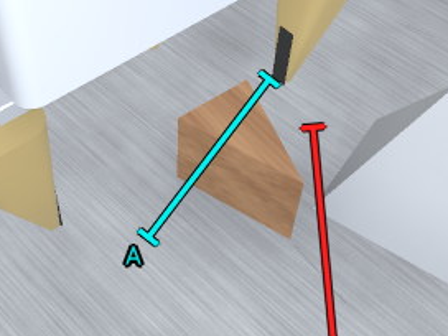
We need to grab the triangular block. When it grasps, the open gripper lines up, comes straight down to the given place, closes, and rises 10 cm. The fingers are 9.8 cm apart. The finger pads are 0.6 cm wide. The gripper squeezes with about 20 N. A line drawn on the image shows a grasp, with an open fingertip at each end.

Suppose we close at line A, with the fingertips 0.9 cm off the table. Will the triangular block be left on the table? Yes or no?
No
